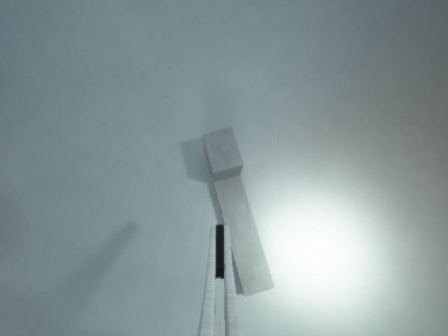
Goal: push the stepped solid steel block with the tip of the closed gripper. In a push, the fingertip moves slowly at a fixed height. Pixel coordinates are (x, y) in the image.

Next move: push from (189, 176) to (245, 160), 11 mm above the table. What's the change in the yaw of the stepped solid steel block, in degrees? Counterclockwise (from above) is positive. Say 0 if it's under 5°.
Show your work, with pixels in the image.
In the image, it goes mostly right.
The center of mass is at (230, 190).
The push's line passes above the center of mass.
Pushing right, above the center of mass, turns it clockwise.
Answer: -30
